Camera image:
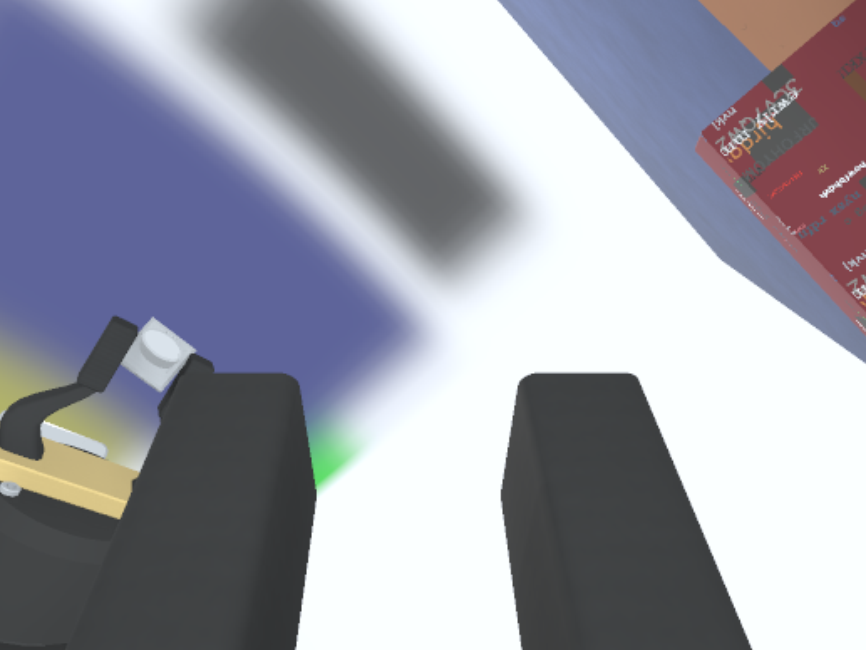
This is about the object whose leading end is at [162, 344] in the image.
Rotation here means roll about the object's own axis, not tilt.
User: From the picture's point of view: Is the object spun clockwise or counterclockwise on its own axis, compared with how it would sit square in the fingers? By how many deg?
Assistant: Clockwise, 13°

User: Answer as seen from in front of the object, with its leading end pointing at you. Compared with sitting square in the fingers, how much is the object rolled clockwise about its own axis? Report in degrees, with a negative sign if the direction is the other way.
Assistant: 13
